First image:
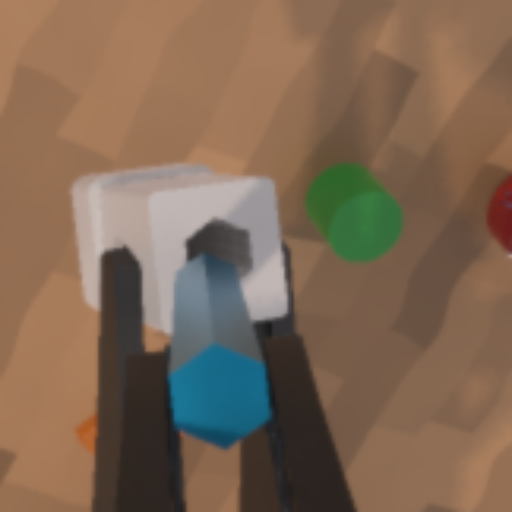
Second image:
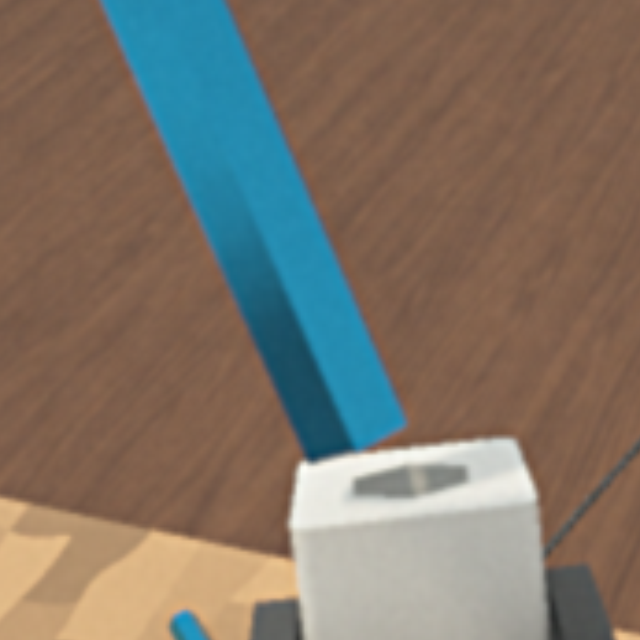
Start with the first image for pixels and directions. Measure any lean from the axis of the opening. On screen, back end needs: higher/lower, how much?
Higher, 7°

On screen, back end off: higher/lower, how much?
Lower, 7°

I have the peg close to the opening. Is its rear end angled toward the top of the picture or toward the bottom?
Bottom

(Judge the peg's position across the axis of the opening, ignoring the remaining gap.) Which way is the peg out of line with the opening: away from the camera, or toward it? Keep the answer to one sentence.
It is out of line toward the camera.

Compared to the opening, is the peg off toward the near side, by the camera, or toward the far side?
Toward the near side, 2.3 mm.

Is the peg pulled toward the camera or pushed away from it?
pulled

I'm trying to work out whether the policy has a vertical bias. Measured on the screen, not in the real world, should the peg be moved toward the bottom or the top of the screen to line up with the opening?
Top

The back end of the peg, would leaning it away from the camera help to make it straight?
Yes
